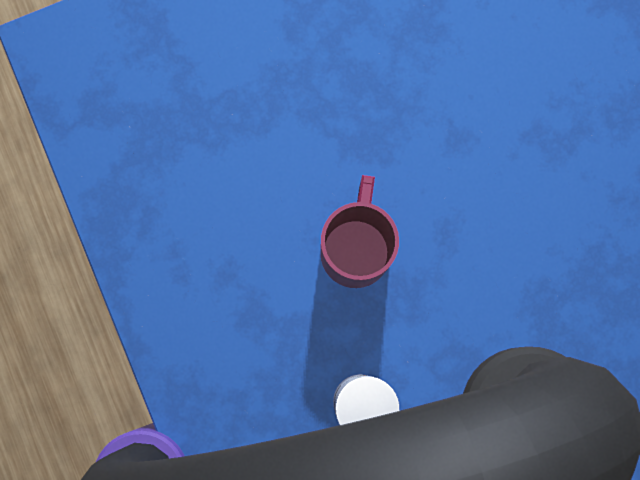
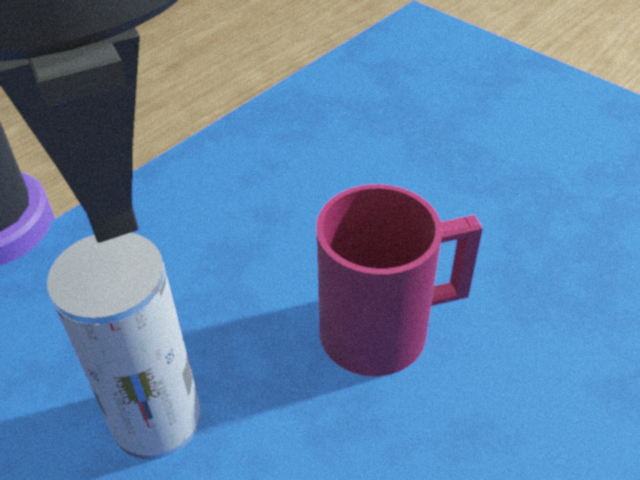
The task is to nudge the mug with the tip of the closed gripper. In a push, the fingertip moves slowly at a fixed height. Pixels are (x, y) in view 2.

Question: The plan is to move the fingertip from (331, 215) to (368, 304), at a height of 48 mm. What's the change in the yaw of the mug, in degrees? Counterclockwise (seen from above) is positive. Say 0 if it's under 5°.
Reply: 33

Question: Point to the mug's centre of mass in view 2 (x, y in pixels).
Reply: (385, 286)
